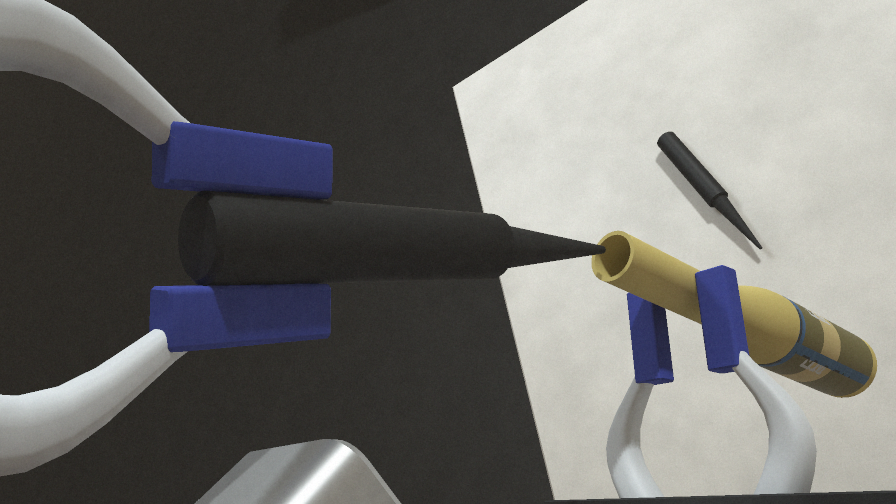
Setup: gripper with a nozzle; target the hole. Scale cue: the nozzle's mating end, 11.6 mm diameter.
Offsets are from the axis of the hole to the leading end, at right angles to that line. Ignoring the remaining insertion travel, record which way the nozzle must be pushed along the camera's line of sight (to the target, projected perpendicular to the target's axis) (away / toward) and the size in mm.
Toward, 1 mm
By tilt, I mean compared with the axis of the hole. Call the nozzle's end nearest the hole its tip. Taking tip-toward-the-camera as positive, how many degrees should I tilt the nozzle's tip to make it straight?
16.0 degrees
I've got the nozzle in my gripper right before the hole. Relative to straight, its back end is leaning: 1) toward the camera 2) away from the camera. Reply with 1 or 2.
1
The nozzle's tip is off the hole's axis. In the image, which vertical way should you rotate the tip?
Down
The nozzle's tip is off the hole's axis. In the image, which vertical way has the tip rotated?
Up
